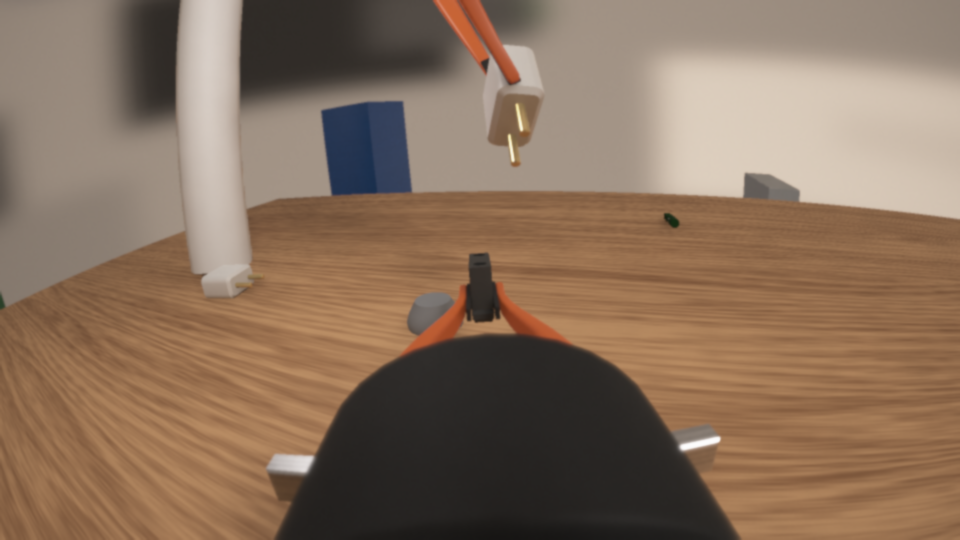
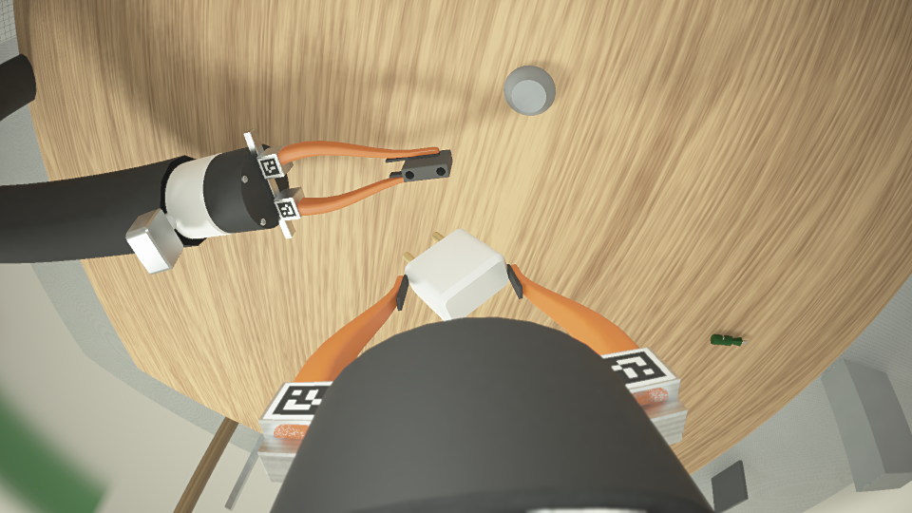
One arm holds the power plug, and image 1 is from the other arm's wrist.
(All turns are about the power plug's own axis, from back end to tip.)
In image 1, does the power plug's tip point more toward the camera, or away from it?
toward
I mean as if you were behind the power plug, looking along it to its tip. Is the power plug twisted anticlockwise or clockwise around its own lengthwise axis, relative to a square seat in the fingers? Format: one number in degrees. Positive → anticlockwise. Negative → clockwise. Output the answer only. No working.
14
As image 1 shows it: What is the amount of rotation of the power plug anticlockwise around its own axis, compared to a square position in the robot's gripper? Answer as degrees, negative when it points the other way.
-14
